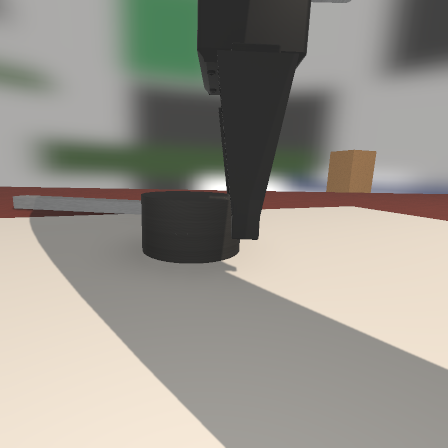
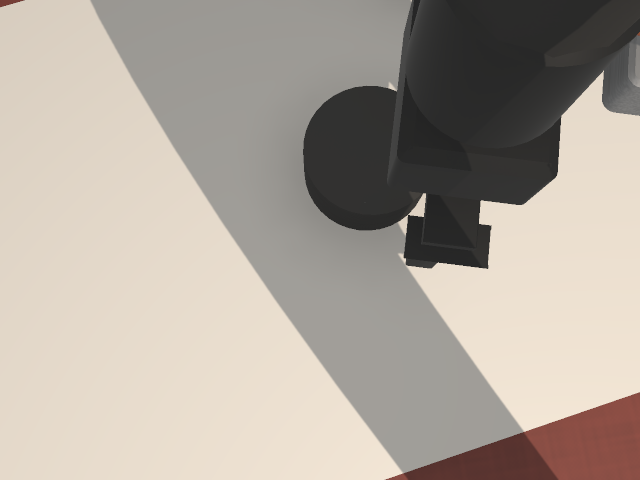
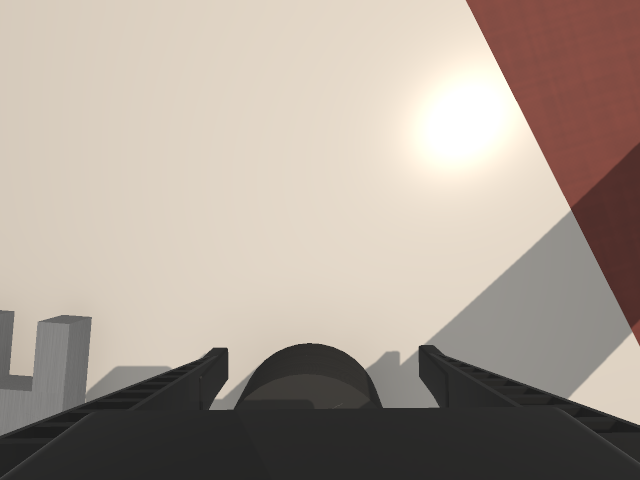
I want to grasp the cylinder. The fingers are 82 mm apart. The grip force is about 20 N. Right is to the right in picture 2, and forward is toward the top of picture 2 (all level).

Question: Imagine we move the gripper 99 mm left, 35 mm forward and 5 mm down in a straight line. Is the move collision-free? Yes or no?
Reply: Yes
